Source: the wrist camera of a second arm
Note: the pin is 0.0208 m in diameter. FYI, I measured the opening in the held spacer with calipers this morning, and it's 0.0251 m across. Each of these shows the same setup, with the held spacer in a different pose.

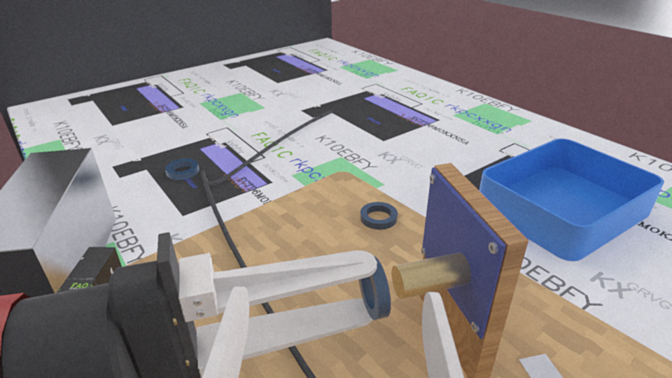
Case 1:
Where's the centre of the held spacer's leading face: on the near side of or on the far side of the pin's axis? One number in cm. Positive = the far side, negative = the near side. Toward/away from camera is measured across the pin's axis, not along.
0.0

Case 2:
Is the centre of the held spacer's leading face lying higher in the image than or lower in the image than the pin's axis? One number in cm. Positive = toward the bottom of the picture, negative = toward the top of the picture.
0.0

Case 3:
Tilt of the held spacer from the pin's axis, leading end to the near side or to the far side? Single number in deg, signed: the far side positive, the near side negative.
0.0
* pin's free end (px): (397, 282)
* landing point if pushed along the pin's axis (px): (397, 282)

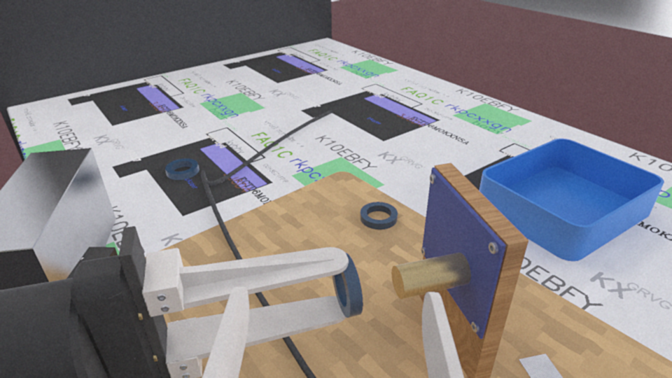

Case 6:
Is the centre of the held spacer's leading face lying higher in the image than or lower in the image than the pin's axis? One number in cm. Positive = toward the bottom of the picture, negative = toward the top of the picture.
-0.5

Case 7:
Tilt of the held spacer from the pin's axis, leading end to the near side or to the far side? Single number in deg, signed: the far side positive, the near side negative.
0.9
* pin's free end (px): (397, 282)
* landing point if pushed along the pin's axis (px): (396, 274)

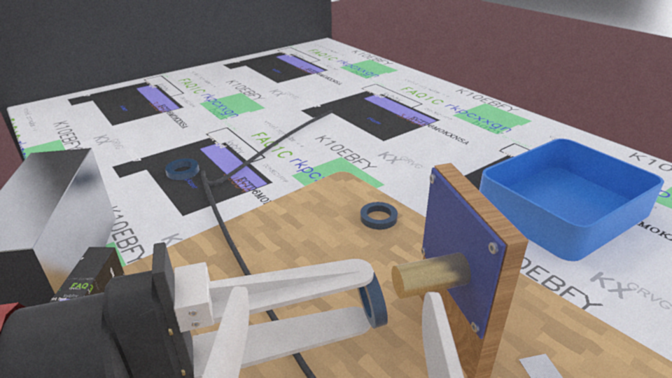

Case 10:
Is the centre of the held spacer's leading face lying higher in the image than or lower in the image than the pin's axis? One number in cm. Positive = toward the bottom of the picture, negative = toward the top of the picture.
0.4

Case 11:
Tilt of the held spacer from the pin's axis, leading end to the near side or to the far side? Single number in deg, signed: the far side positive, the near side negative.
-4.7
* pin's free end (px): (397, 282)
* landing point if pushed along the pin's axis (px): (399, 289)

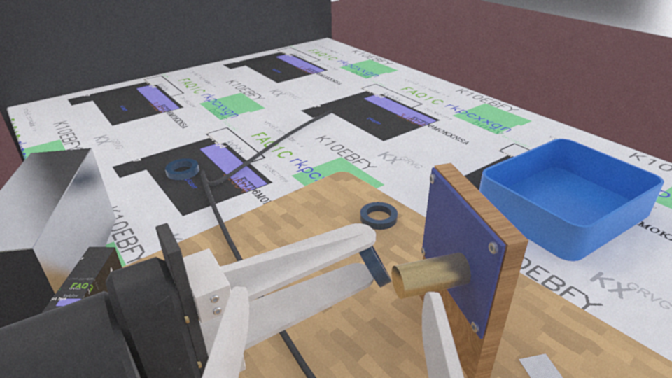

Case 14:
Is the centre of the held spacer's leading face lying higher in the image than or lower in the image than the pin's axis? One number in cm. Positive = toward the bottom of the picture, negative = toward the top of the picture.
-1.9

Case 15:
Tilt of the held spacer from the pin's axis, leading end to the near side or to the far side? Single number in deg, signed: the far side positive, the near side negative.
-19.5
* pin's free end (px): (397, 282)
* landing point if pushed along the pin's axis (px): (391, 251)

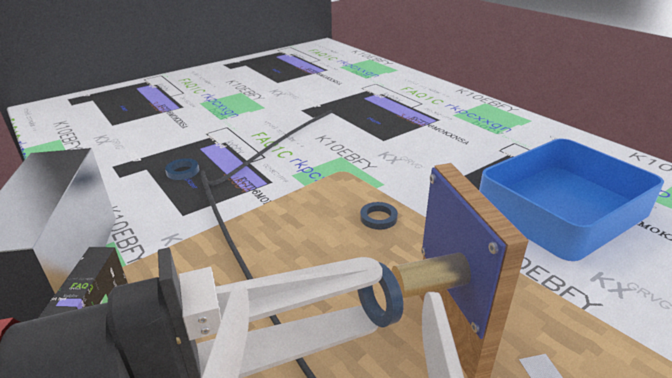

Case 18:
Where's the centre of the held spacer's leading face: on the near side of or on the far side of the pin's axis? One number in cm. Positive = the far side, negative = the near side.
-0.4

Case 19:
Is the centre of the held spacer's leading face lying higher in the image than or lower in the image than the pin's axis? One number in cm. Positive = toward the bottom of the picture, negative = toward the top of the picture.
0.4

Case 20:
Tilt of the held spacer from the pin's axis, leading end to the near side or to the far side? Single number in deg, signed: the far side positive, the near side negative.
14.3
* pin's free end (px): (397, 282)
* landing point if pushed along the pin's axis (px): (401, 288)

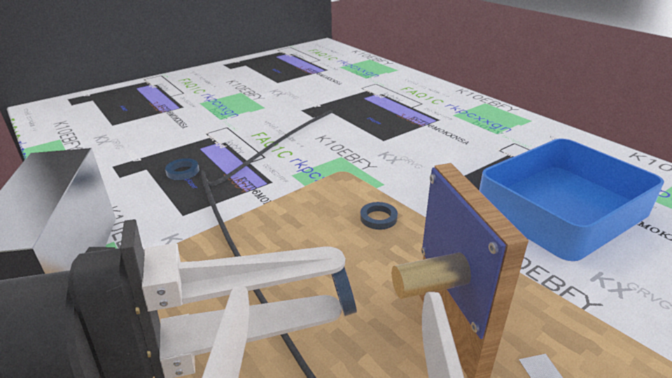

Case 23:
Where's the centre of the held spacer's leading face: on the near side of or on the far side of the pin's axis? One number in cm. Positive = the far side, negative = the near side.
0.3

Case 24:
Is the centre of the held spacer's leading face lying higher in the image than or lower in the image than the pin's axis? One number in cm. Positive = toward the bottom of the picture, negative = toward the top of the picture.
-0.6

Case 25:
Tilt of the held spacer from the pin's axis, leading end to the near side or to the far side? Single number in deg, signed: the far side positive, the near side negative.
-9.2
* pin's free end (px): (397, 282)
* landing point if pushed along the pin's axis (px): (393, 272)

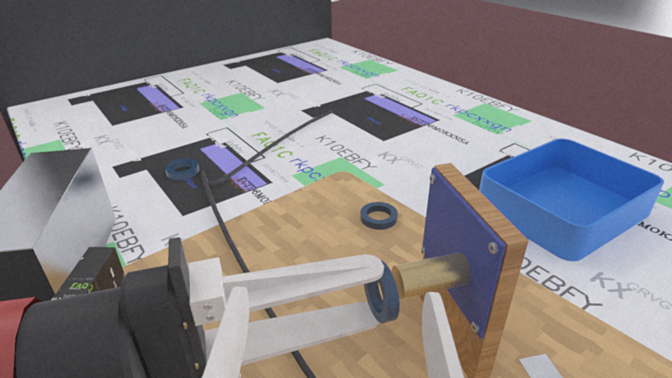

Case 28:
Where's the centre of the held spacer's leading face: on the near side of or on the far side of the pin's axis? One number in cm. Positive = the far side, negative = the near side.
0.3

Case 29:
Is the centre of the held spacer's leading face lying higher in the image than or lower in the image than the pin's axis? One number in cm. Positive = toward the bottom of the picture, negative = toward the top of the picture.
0.3

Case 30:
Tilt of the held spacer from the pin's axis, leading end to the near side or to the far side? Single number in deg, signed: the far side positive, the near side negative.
3.6
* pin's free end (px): (397, 282)
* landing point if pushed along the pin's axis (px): (397, 287)

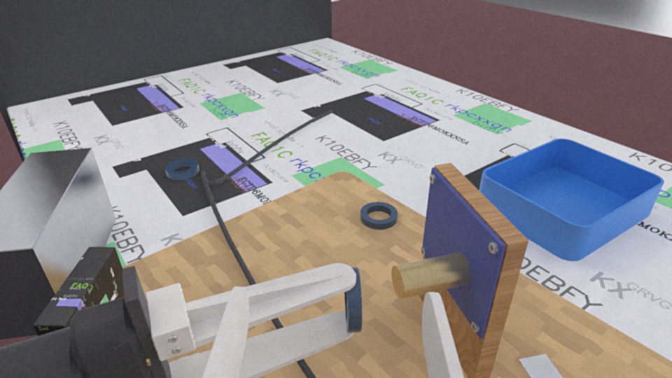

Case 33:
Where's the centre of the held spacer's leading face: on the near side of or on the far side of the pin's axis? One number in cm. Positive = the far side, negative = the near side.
-0.5

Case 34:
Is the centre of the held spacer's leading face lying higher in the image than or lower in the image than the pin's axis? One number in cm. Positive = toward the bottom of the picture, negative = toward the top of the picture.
0.5

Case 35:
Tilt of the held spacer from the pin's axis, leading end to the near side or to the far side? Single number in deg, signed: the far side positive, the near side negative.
-8.7
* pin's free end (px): (397, 282)
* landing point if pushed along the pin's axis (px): (401, 289)
